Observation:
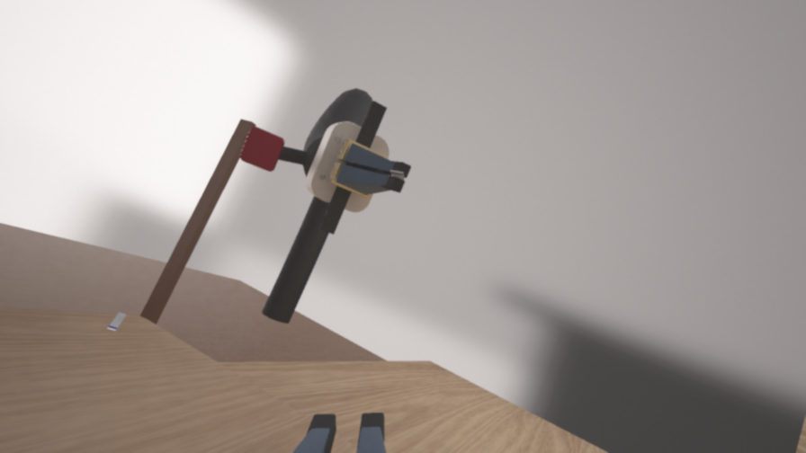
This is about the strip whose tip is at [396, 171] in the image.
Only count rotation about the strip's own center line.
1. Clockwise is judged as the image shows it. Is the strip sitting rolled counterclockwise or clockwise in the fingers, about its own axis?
counterclockwise
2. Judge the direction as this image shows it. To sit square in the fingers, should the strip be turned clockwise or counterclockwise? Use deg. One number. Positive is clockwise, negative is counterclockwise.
13.3
